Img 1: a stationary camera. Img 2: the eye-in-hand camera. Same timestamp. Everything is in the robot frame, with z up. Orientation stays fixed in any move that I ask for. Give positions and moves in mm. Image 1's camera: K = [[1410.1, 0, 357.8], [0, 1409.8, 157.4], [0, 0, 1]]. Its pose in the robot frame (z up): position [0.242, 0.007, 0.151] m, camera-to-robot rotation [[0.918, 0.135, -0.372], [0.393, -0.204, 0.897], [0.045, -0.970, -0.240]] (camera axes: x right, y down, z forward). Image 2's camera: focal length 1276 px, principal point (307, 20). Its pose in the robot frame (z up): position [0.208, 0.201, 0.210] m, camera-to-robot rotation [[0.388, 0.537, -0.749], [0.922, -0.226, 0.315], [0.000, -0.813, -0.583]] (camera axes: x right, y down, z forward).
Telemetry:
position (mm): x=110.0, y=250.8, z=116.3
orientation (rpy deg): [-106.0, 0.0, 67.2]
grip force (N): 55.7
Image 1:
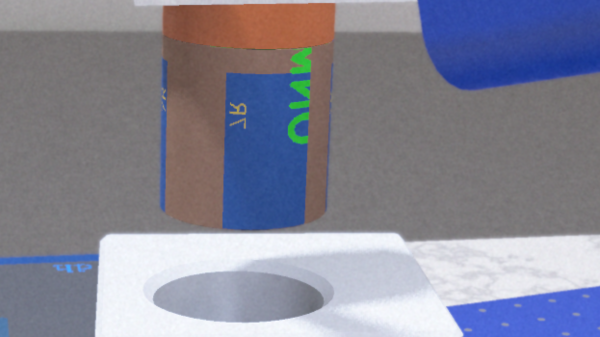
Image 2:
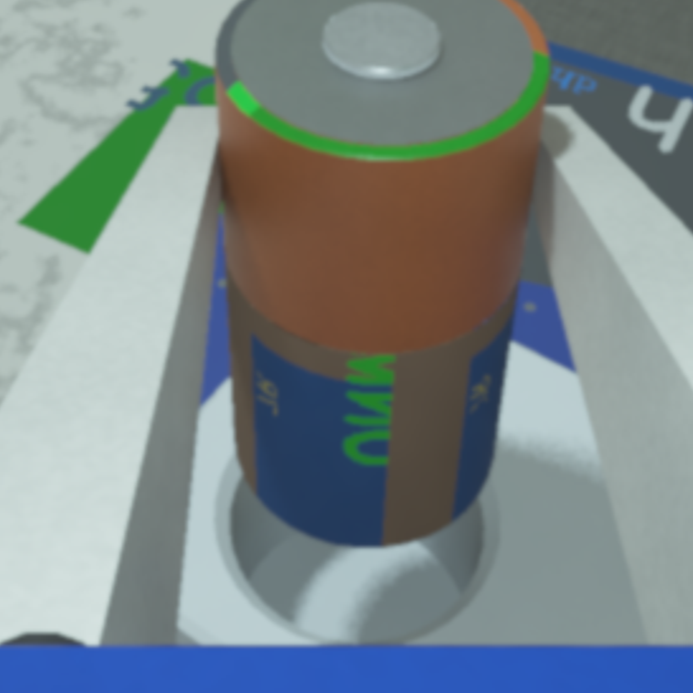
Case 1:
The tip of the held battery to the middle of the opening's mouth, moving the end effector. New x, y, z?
x=109.7, y=250.4, z=99.3

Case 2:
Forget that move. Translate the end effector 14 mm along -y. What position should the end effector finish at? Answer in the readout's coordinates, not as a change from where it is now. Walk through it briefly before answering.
Now at x=110.0, y=250.8, z=116.3
Move by x=0.0, y=-14.0, z=0.0
x: 110.0 + 0.0 = 110.0
y: 250.8 - 14.0 = 236.8
z: 116.3 + 0.0 = 116.3
So: x=110.0, y=236.8, z=116.3
